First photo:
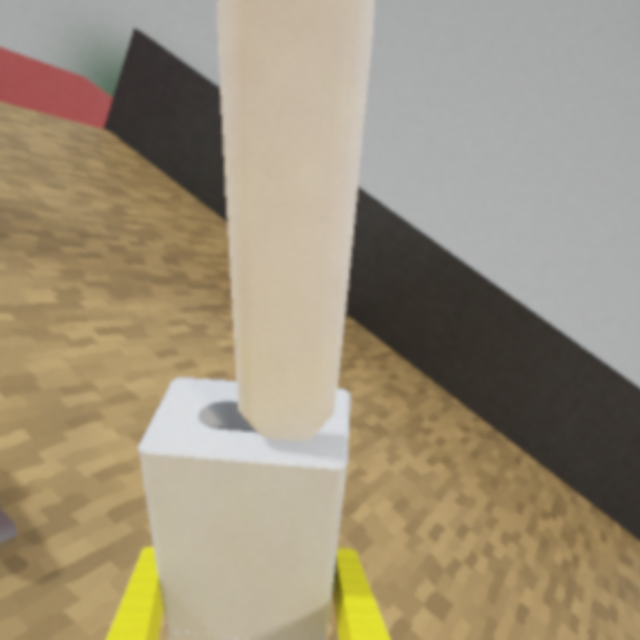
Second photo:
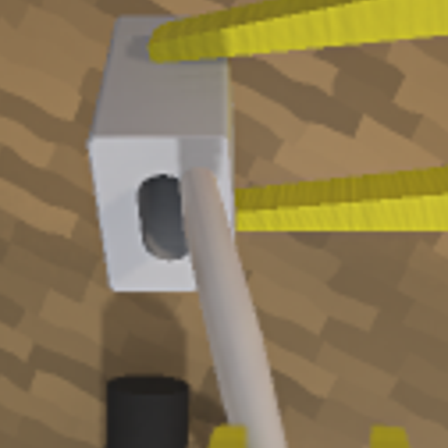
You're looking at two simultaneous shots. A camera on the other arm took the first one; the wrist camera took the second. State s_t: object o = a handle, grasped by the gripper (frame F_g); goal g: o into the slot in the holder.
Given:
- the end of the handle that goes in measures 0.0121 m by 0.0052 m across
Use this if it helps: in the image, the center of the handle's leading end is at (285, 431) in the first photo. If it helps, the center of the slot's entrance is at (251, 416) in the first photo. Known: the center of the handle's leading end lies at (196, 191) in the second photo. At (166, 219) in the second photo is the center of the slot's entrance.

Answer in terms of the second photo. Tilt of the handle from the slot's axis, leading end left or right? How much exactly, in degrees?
left, 8.5°
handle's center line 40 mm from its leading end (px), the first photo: (294, 50)
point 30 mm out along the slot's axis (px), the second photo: (155, 343)
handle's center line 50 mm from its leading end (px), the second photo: (255, 420)
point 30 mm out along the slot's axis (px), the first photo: (249, 171)
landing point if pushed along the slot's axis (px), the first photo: (285, 439)

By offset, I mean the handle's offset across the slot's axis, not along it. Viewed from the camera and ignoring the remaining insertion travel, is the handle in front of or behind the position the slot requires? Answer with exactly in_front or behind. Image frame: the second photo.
in_front

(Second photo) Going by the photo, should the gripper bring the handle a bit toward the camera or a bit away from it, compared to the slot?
A bit away from the camera, 5.8 mm.
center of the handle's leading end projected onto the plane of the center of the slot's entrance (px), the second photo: (196, 187)
